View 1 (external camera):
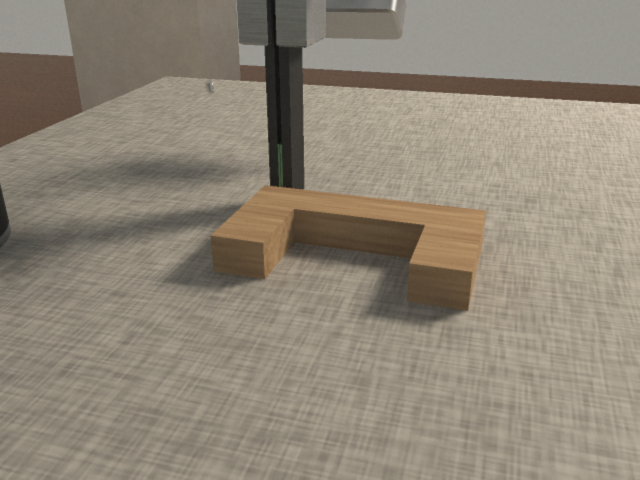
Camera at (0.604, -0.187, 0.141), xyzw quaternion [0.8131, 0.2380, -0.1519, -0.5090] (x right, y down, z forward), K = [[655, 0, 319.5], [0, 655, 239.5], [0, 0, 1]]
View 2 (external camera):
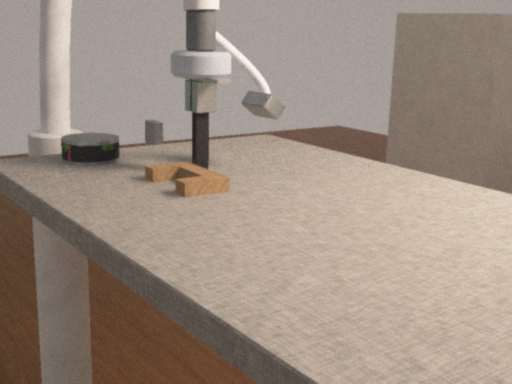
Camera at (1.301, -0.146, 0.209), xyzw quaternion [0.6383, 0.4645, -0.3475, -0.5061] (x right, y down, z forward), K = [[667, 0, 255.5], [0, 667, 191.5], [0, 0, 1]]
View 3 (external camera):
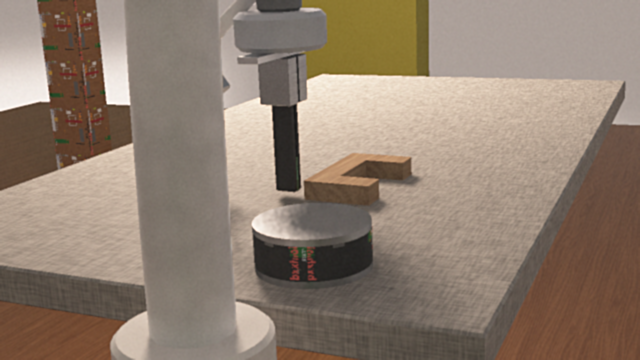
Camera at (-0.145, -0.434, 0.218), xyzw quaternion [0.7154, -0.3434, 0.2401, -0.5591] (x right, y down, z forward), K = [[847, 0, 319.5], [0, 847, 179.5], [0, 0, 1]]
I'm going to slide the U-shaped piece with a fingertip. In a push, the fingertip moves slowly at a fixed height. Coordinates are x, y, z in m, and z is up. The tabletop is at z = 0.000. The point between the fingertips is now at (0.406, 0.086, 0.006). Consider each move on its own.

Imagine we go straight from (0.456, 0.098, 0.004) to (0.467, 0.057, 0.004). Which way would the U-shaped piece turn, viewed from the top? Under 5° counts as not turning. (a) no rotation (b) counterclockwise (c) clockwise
a

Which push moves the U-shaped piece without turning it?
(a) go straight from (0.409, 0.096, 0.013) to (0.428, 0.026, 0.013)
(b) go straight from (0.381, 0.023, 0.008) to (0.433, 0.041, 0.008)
(b)

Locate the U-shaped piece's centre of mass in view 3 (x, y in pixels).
(353, 176)

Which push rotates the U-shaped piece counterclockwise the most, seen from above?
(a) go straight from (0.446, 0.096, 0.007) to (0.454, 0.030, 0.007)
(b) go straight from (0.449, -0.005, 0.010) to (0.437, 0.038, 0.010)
(a)

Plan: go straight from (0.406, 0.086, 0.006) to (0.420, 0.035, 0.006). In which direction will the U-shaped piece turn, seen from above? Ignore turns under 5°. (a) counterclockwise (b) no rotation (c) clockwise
a

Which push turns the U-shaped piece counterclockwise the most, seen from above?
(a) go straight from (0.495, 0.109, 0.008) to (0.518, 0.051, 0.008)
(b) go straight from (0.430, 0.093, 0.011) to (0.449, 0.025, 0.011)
(b)

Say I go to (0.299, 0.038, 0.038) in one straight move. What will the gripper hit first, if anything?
Nothing

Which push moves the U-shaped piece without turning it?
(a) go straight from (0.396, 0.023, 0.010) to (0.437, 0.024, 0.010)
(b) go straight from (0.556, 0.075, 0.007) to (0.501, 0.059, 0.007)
(b)
